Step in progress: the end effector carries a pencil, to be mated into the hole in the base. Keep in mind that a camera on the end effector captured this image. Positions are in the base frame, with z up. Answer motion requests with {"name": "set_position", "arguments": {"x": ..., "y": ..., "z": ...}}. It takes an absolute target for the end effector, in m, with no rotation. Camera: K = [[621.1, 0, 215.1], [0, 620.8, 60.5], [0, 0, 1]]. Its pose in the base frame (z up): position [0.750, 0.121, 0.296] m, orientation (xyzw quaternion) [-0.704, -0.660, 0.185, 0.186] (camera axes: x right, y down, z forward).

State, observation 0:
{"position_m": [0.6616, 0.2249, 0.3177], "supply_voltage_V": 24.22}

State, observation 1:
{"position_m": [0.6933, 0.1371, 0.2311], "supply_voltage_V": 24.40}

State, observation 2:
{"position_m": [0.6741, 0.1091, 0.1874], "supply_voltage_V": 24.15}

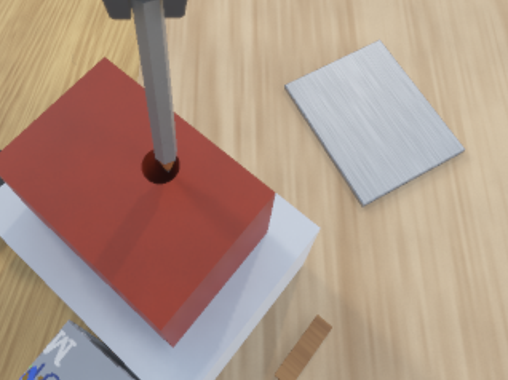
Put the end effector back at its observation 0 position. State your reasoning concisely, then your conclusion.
Now at [0.6741, 0.1091, 0.1874]
Move by [-0.0125, 0.1158, 0.1303]
x: 0.6741 - 0.0125 = 0.6616
y: 0.1091 + 0.1158 = 0.2249
z: 0.1874 + 0.1303 = 0.3177
Final answer: {"name": "set_position", "arguments": {"x": 0.6616, "y": 0.2249, "z": 0.3177}}
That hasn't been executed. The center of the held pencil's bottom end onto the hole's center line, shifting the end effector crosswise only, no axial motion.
{"name": "set_position", "arguments": {"x": 0.6716, "y": 0.1066, "z": 0.1874}}
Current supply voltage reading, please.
24.15 V
